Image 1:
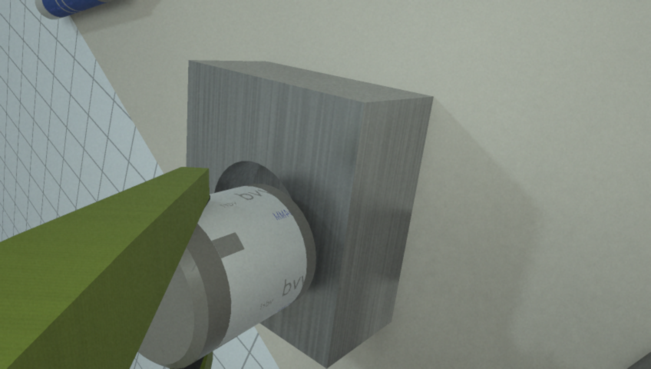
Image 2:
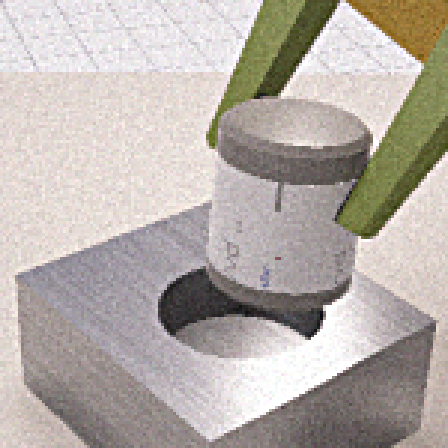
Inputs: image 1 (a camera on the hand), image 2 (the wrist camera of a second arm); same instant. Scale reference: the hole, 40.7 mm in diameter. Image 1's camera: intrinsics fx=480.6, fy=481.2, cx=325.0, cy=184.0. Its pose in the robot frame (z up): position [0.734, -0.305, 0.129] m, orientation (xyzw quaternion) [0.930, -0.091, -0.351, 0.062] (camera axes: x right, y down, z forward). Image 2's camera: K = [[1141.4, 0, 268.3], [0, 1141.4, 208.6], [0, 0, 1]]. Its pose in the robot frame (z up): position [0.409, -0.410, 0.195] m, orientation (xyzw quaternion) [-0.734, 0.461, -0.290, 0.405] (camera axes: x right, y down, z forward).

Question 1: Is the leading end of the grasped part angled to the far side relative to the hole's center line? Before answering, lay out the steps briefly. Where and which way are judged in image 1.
Leading end at [269, 243]
30 mm back along its center line: [187, 277]
If it were straight, that would be at [179, 276]
The difference has a component of 6.6 px to the near side
At about 2.16 px/mm, that's 6.6 / 2.16 = 3.1 mm
Its back end leans asin(3.1 / 30) = 6° that way, so its leading end points to the far side
So: Yes

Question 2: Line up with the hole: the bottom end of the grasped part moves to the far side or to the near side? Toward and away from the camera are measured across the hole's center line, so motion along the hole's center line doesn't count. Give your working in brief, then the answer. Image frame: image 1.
Image 1: leading end at [269, 243], hole at [253, 225]
Image 2: leading end at [278, 279], hole at [241, 308]
Let g be the gap along the axis, d the offset away from image 1's camera, and s the offset downward in image 1
s ≈ 6.5 mm
In image 1 it looks -2.9 mm out along the axis: 0.78 g + 0.62 d - 0.02 s = -2.9
In image 2 it looks 7.5 mm out along the axis: 0.82 g - 0.56 d - 0.14 s = 7.5
Solving: g = 3.9 mm, d = -9.3 mm
So: Far side

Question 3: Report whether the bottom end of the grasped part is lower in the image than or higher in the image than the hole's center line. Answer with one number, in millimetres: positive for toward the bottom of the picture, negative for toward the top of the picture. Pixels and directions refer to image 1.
6.5
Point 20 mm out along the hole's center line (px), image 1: [199, 243]
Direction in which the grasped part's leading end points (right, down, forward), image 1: [0.56, -0.17, 0.81]
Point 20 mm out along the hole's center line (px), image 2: [245, 238]
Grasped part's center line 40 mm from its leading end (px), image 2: [296, 128]
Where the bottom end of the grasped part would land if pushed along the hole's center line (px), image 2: [277, 292]
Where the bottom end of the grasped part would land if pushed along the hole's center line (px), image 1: [279, 239]
